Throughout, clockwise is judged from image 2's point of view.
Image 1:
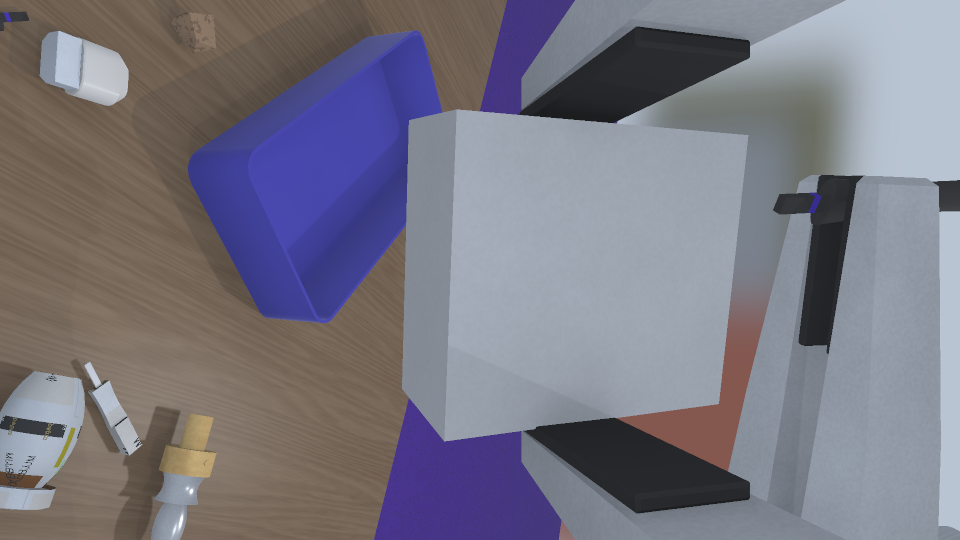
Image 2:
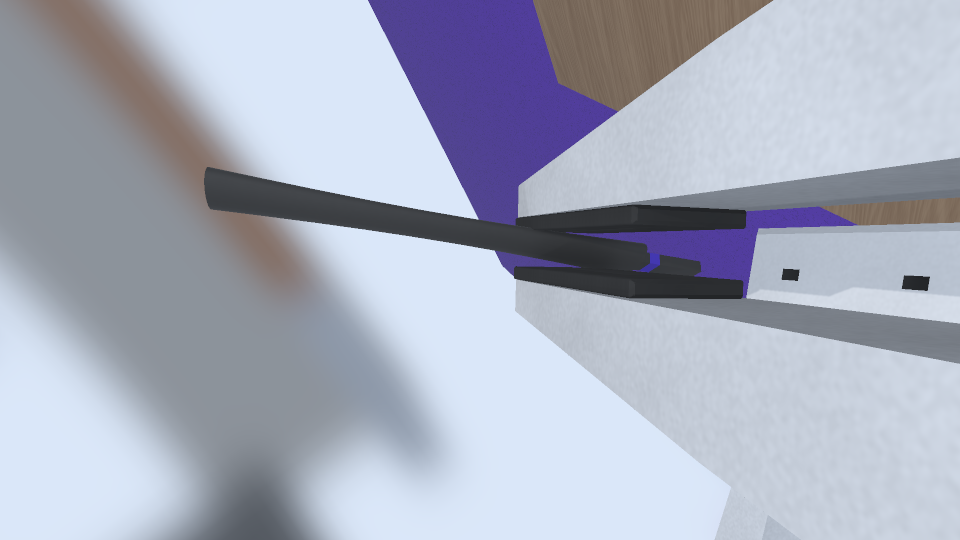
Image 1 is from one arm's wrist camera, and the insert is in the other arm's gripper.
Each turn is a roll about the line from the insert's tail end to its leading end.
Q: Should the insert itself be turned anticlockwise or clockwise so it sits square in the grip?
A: Clockwise

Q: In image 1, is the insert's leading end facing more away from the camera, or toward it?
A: Toward
